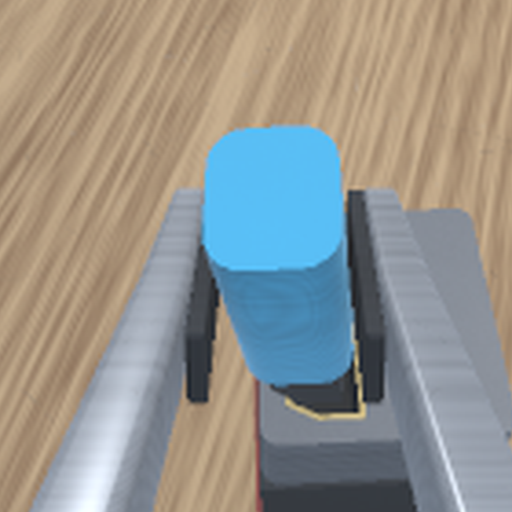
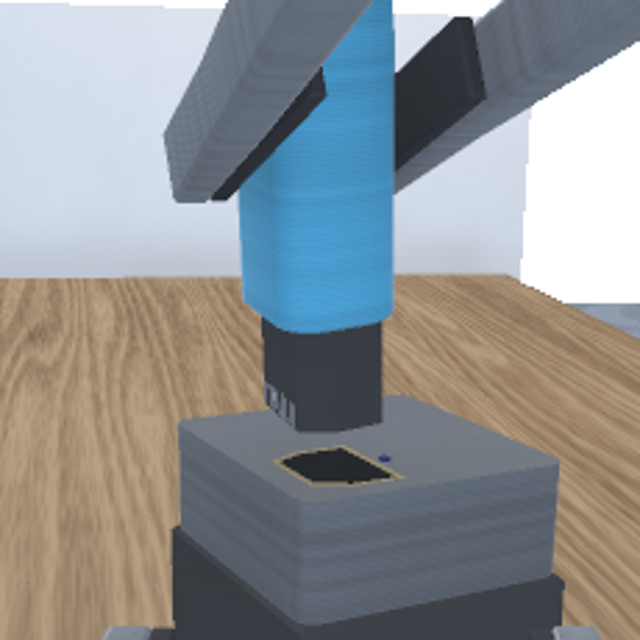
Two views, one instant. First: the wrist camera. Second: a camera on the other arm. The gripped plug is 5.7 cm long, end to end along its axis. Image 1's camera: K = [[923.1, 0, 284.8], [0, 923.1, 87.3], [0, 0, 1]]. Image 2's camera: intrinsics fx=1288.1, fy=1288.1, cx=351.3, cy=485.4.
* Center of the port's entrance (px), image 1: [322, 370]
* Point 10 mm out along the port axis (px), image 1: [324, 343]
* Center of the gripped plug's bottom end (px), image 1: [305, 356]
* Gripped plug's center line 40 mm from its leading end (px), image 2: [313, 127]
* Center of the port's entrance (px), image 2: [332, 467]
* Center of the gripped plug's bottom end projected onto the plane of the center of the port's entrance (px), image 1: [304, 380]
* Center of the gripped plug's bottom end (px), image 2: [319, 410]
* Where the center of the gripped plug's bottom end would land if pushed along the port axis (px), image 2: [318, 473]
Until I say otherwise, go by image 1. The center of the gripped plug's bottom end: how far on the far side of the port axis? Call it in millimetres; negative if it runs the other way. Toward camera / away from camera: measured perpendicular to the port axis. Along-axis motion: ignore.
-2.2
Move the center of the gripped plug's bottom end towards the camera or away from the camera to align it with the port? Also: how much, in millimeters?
Away, 2.2 mm
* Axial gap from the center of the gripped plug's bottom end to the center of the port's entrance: 9.4 mm
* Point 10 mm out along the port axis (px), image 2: [333, 401]
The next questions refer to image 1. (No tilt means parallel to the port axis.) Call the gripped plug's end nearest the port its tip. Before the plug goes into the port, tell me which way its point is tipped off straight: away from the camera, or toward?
Away
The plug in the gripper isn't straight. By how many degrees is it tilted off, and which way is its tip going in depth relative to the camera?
7.5°, tip away from the camera
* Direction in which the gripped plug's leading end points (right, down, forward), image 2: [0.01, 0.89, 0.45]
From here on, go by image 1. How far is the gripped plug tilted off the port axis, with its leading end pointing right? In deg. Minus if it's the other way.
4.8
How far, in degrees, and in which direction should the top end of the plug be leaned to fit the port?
4.8° to the right
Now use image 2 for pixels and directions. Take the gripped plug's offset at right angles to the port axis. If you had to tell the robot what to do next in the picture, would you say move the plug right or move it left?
I'd say move it right.
